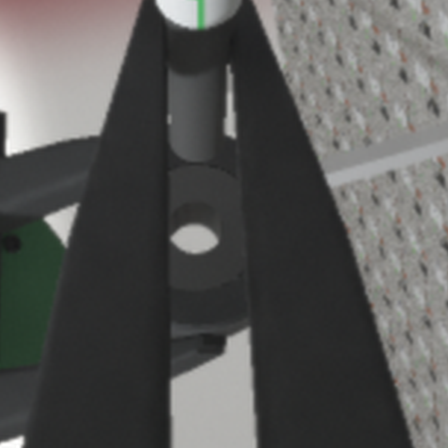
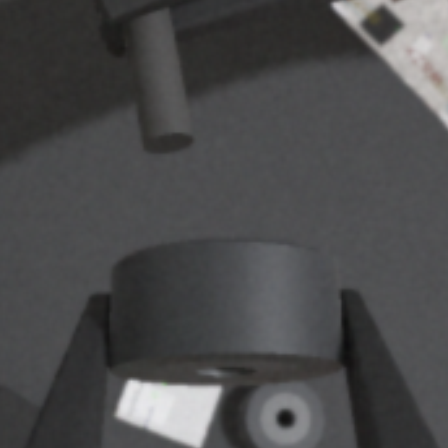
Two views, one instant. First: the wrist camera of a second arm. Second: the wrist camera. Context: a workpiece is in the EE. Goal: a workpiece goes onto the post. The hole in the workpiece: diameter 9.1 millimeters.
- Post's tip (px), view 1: (197,137)
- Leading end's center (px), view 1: (195,226)
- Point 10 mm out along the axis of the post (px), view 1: (196,167)
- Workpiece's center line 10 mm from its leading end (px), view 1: (194,240)
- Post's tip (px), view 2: (168,143)
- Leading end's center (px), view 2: (224,268)
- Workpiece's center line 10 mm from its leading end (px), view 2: (225,331)
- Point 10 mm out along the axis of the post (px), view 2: (178,201)
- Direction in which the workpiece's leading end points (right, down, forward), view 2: [-0.01, -0.94, 0.34]
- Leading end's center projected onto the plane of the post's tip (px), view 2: (199,137)
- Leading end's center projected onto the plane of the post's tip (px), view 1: (196,167)
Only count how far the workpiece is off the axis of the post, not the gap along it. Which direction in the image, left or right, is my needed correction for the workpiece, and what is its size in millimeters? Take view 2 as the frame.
Left, 5 mm
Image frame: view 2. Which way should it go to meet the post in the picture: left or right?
Left
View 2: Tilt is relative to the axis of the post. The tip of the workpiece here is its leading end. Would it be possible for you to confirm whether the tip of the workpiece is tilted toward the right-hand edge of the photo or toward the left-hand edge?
It is tilted toward the right-hand edge.
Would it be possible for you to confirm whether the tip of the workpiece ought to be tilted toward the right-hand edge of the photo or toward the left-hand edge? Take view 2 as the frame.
It ought to be tilted toward the left-hand edge.
